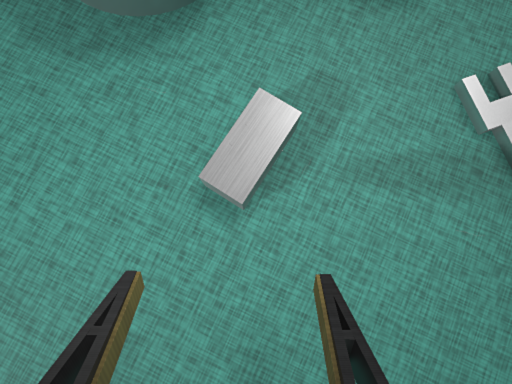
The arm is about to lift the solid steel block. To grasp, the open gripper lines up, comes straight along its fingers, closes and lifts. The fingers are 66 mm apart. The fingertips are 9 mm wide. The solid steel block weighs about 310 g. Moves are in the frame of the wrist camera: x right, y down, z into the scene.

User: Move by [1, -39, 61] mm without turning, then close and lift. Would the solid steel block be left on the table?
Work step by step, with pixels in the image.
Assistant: Open fingertips: [181, 182] and [296, 184]
Their height above the table: 8 mm
Way in: clear.
The fingers overlap it by 21 mm from their tips.
Width at the pads: 32 mm
Once gripped, the pads press on it about 15° from head-on.
Weight: about 310 g
Center of mass: [251, 150]
The pads can hold that.
Answer: No

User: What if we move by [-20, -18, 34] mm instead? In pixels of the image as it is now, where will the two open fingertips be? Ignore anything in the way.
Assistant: [126, 222] and [260, 224]

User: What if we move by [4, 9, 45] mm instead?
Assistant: [179, 272] and [305, 274]

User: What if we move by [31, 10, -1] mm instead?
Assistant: [222, 304] and [394, 307]

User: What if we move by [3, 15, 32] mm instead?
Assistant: [171, 291] and [307, 293]
